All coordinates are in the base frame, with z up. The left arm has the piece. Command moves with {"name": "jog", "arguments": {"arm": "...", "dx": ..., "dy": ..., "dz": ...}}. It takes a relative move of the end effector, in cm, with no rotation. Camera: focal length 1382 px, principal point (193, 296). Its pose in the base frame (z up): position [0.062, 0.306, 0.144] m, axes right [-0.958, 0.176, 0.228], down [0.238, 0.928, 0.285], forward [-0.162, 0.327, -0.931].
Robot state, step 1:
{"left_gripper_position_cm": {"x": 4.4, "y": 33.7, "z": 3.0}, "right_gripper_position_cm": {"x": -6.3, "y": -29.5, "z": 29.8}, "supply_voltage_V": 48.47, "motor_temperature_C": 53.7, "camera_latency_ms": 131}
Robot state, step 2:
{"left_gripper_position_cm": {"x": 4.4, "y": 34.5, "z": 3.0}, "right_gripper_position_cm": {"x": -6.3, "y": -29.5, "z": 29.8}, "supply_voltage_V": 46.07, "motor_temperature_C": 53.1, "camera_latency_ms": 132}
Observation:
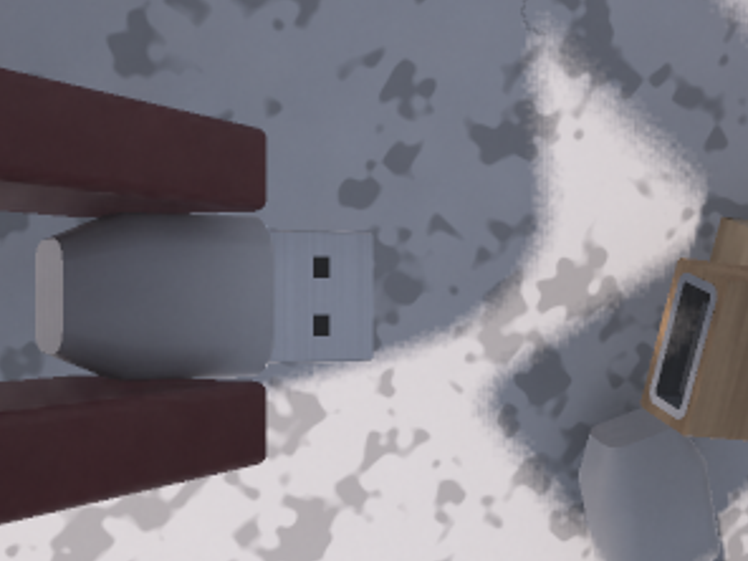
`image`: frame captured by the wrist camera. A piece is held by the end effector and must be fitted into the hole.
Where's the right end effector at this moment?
{"x": -6.3, "y": -29.5, "z": 29.8}
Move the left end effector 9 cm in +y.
{"name": "jog", "arguments": {"arm": "left", "dx": 0.0, "dy": 9.0, "dz": 0.0}}
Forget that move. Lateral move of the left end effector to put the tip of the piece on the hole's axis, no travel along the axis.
{"name": "jog", "arguments": {"arm": "left", "dx": 0.1, "dy": 0.1, "dz": 0.1}}
